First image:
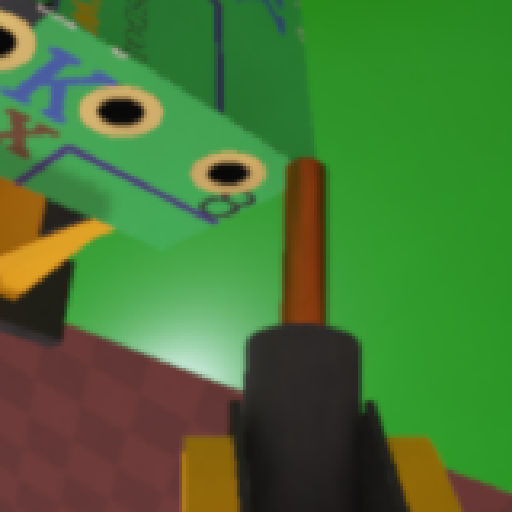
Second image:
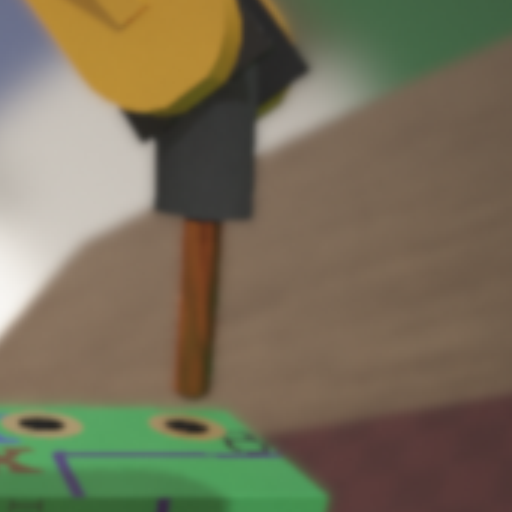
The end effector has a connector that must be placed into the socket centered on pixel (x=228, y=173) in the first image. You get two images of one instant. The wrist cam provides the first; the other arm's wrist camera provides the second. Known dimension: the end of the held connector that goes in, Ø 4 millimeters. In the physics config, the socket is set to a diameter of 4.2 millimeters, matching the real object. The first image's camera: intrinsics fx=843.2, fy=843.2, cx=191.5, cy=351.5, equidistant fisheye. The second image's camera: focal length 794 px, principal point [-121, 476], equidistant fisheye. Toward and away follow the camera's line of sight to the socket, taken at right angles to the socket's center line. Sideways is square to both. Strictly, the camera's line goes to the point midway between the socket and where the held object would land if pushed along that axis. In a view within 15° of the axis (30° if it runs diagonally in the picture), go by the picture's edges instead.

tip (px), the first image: [306, 165]
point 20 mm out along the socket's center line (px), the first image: [232, 370]
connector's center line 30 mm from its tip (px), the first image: [298, 488]
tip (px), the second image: [191, 395]
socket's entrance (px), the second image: [187, 426]
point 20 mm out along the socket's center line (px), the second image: [207, 204]
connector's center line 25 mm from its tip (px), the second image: [205, 140]
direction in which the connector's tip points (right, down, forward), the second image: [0.05, 0.90, 0.42]
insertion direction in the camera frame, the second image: [0.00, 0.93, 0.37]
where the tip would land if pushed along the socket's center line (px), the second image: [190, 404]
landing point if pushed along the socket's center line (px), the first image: [305, 156]
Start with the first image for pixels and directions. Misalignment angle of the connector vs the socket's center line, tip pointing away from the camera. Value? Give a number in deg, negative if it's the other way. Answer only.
-0.1
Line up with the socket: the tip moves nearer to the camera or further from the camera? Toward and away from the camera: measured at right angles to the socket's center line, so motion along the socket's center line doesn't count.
further
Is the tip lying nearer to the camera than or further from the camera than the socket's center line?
nearer
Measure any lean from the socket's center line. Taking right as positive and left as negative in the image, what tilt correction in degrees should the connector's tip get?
-4.1°
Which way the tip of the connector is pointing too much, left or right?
It points too much to the right.
